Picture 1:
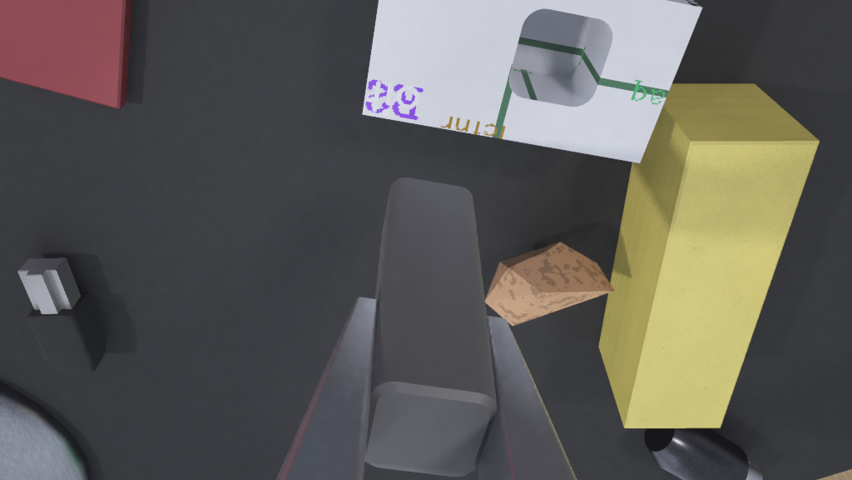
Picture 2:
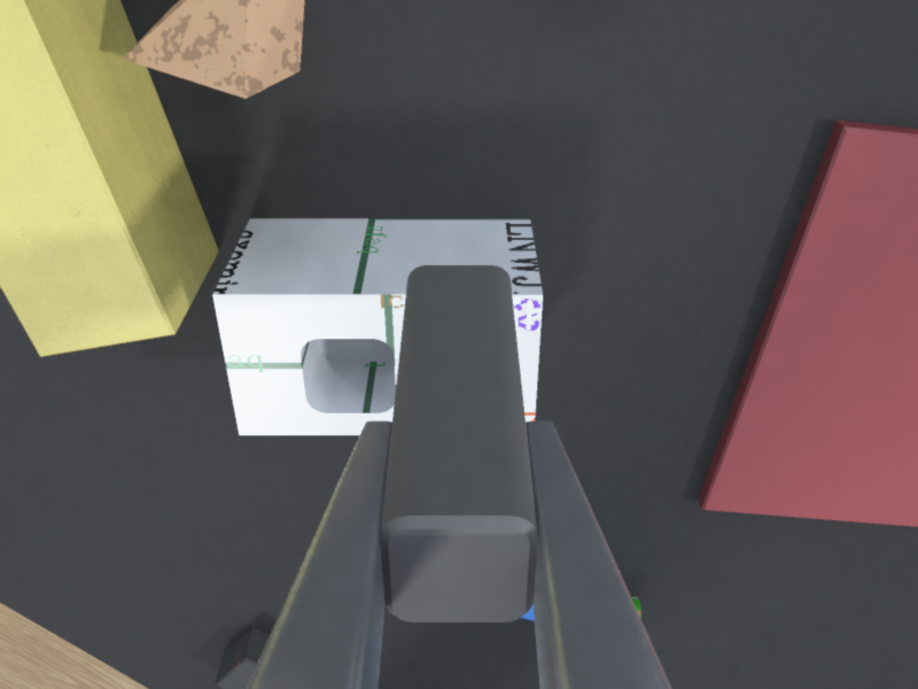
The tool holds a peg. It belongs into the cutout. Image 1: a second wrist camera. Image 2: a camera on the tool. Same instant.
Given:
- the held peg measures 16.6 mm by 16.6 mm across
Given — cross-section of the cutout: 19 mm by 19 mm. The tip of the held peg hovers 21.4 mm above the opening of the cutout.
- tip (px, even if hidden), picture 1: [426, 215]
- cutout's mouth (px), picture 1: [559, 59]
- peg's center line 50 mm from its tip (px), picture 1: [426, 400]
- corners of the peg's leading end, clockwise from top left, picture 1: [396, 177], [470, 190], [454, 251], [385, 240]
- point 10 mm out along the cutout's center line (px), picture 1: [568, 76]
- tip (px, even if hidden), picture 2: [459, 307]
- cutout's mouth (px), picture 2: [349, 377]
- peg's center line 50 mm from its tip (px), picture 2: [459, 532]
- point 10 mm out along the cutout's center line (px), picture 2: [343, 407]
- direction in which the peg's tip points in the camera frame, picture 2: [0.00, -0.55, 0.83]
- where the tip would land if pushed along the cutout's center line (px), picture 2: [459, 248]
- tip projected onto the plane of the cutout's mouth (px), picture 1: [426, 167]
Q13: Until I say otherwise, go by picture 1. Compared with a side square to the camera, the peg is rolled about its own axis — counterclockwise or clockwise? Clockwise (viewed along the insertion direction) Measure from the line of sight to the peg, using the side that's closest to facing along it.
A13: clockwise
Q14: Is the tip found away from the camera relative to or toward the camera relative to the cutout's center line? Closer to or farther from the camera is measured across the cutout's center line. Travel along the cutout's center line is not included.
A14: away
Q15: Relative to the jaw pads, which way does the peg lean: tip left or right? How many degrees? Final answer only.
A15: 0.0°
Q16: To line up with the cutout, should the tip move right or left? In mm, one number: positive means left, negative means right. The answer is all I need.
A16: -32.7
